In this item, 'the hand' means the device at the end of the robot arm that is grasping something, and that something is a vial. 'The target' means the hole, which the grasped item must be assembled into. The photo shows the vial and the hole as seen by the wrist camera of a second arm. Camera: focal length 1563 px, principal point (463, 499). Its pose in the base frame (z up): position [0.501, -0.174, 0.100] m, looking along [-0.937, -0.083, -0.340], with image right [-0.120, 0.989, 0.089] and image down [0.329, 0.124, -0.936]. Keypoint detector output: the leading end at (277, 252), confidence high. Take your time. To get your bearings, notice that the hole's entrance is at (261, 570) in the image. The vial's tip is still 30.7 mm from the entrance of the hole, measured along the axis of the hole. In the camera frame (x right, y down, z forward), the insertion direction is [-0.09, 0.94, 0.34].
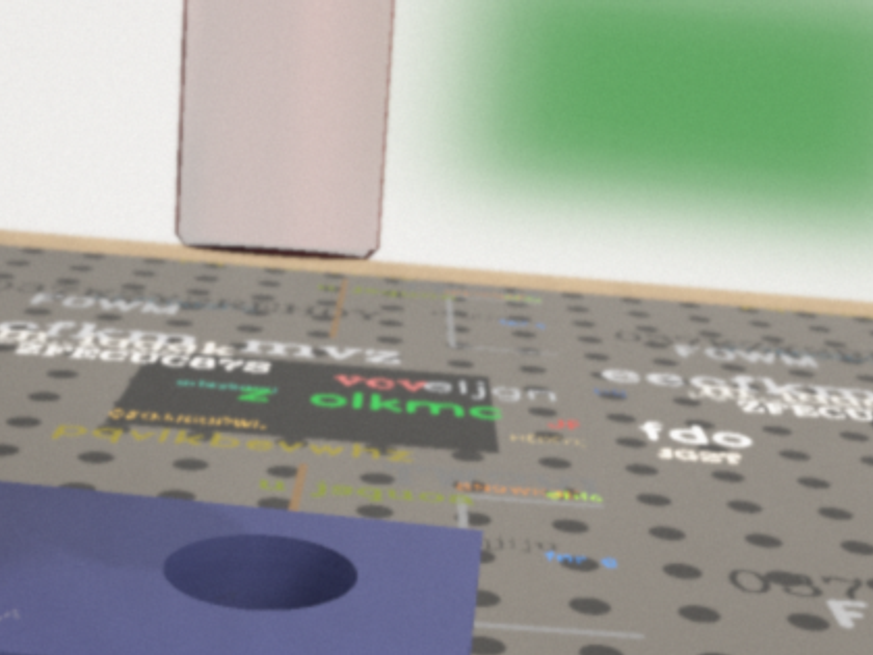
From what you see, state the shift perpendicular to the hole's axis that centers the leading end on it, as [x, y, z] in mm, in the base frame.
[-1.1, -0.3, 0.0]
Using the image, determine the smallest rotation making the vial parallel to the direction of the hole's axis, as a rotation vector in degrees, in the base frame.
[-2, 8, 0]
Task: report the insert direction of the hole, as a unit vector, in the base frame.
[0.00, 0.00, -1.00]
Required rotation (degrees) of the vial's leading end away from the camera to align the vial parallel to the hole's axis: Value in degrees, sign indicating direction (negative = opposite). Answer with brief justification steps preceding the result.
Leading end at (277, 252)
10 mm back along its center line: (283, 134)
If it were straight, that would be at (283, 135)
The difference has a component of 2.3 px away from the camera
At about 1.54 px/mm, that's 2.3 / 1.54 = 1.5 mm
Its upper end leans asin(1.5 / 10) = 9° that way, so its leading end points toward the camera
Answer: 9
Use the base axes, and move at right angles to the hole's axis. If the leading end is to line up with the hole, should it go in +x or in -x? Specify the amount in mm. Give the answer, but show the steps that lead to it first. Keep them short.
Move right ≈ -0.1 mm, along [-0.22, 0.98, 0.00]
Move away from the camera ≈ 1.2 mm, along [-0.98, -0.22, 0.00]
x: -0.1 × -0.22 + 1.2 × -0.98 = -1.2 mm
Answer: 1.2 mm -x
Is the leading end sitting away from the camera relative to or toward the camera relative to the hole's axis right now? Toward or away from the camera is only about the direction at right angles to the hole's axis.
Toward
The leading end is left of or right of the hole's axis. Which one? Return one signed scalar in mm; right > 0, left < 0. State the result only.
0.1
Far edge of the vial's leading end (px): (277, 247)
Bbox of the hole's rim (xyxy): [163, 534, 357, 610]
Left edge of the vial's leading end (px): (184, 245)
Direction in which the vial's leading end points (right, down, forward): [-0.07, 0.98, 0.20]
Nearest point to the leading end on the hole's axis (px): (276, 249)
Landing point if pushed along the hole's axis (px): (261, 575)
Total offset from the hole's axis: 1.2 mm
